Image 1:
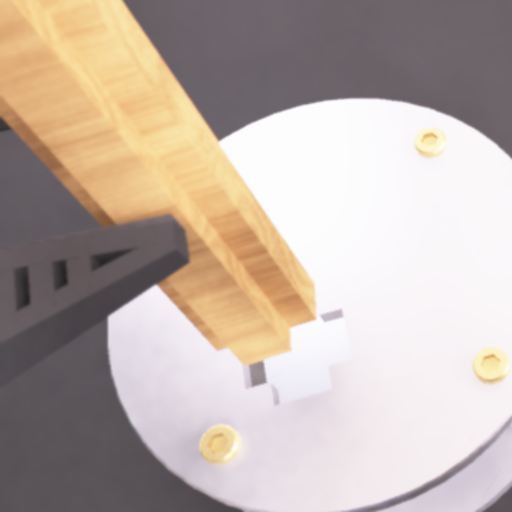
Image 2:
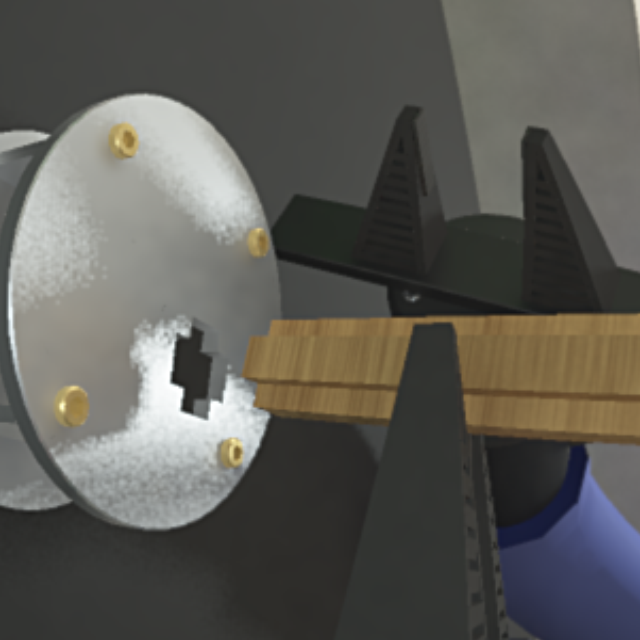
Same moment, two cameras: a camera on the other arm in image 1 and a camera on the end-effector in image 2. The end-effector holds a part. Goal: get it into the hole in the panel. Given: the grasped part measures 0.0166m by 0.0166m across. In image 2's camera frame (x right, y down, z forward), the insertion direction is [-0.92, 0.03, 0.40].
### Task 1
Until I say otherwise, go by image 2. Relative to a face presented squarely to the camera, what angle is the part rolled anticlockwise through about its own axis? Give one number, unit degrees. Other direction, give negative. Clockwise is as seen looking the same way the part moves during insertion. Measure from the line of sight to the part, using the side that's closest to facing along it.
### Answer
-14
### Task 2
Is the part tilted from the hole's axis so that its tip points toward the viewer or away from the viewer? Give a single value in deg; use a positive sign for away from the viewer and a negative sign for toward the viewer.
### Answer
15
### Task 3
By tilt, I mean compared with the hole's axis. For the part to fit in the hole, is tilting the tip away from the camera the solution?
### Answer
No
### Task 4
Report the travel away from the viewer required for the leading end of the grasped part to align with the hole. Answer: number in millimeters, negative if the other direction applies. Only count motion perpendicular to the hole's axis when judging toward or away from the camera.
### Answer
-0.9
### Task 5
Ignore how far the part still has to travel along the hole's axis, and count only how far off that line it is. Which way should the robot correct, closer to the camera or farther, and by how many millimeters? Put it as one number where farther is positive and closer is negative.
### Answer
-0.9 mm
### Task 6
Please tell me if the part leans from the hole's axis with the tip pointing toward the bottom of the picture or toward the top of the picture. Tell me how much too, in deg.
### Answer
2° up
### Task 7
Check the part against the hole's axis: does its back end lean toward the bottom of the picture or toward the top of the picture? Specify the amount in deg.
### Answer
2° down
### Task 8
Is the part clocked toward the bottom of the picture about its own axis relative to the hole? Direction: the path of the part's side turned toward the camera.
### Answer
no
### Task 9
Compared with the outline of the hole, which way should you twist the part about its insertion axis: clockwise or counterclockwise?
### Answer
Twist it counterclockwise.
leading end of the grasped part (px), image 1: (266, 316)
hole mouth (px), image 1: (294, 347)
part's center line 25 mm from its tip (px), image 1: (189, 219)
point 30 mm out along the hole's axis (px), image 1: (237, 279)
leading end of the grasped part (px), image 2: (276, 368)
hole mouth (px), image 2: (200, 369)
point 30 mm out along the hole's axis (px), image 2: (336, 368)
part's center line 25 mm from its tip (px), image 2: (382, 372)
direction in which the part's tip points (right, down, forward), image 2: [-0.78, 0.00, 0.62]
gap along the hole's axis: 16.9 mm
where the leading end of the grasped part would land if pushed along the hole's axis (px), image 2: (203, 369)
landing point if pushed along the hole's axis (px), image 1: (296, 351)
